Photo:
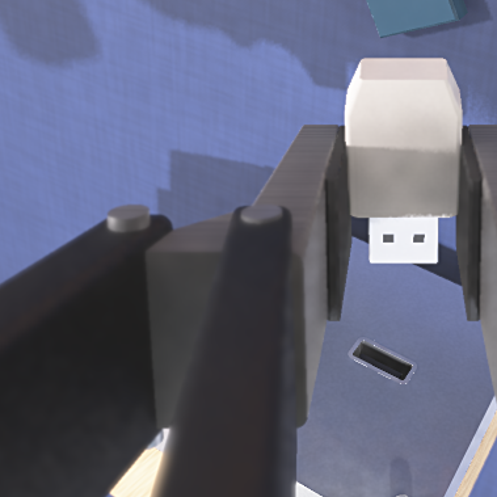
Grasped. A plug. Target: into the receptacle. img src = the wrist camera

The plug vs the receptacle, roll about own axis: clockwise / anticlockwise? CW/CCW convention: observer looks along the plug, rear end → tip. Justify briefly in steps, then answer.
Across its tip, its midline runs from (369, 255) to (437, 255)
Matched to the receptacle, that would run from (373, 245) to (434, 265)
So it's rolled about 26° anticlockwise
=> Anticlockwise

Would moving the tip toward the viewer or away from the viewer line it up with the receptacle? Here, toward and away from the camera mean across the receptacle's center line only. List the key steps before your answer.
Tip at (403, 255), receptacle at (382, 360)
Gap along the axis ≈ 38.5 mm
Pushed straight in, it lands at (376, 398)
Its miss has a component of 39.0 px toward the viewer
Scale that way ≈ 3.96 px/mm
Offset = 39.0 / 3.96 = 9.8 mm
=> Away

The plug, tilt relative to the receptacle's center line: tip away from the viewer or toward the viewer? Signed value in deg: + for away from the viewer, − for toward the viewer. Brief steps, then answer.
Tip at (403, 255)
30 mm back along its center line: (403, 111)
If it were straight, that would be at (429, 114)
The difference has a component of 0.1 px away from the viewer
At about 3.33 px/mm, that's 0.1 / 3.33 = 0.0 mm
Its rear end leans asin(0.0 / 30) = 0° that way
=> 0
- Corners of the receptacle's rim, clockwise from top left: (362, 339), (413, 365), (403, 381), (351, 354)
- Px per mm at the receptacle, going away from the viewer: 3.8
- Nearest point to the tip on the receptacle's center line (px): (408, 219)
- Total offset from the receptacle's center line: 9.9 mm
